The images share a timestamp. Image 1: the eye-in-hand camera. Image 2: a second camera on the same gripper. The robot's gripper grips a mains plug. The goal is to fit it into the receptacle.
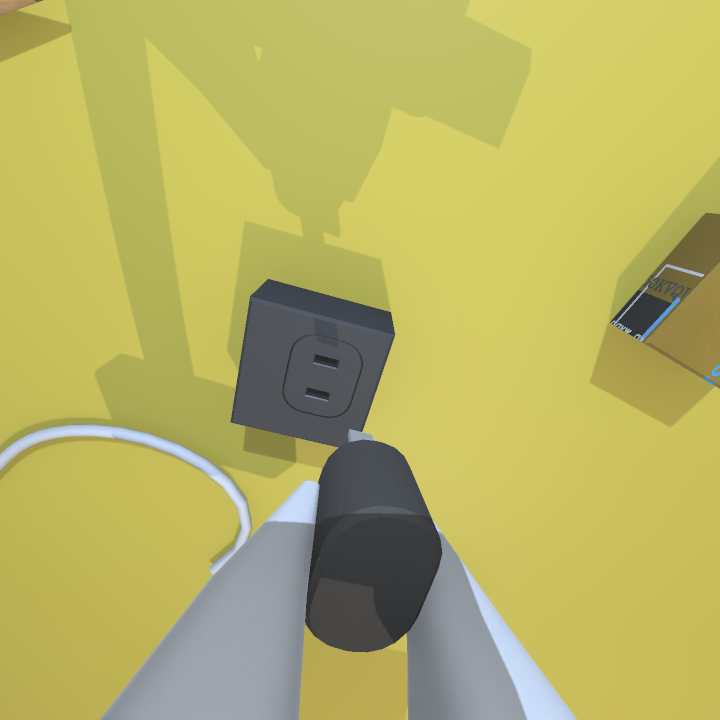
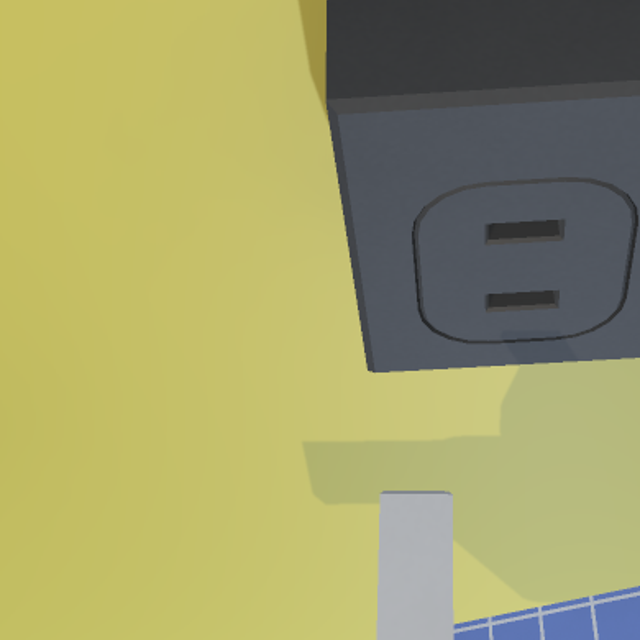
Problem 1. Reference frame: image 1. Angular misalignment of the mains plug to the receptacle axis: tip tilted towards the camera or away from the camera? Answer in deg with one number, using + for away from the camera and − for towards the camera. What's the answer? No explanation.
11.7

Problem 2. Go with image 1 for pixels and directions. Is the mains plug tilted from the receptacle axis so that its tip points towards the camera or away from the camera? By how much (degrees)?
away, 11.7°

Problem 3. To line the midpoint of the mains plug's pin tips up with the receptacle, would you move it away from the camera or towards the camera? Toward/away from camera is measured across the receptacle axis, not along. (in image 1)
towards

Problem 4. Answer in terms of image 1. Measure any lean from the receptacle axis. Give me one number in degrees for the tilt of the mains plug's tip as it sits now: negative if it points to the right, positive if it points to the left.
+4.7°
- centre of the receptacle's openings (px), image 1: (321, 378)
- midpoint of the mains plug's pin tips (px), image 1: (352, 454)
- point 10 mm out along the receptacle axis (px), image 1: (318, 393)
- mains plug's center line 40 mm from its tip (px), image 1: (370, 571)
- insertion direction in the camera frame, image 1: [0.02, -0.43, 0.90]
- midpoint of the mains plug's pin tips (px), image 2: (416, 508)
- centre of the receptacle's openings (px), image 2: (523, 268)
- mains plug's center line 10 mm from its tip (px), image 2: (415, 621)
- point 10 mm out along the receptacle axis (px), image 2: (532, 344)
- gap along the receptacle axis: 3.0 cm
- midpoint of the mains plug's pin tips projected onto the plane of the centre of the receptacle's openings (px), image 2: (406, 252)
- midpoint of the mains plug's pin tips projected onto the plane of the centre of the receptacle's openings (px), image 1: (355, 397)

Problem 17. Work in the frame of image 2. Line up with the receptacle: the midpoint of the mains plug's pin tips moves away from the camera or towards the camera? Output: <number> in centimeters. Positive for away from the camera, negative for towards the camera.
0.4

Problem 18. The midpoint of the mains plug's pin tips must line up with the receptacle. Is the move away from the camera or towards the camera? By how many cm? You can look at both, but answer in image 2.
away, 0.4 cm

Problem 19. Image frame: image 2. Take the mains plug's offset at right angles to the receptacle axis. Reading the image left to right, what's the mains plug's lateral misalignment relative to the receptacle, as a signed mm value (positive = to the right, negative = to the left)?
-13 mm

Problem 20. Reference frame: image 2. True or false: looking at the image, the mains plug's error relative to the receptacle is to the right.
False
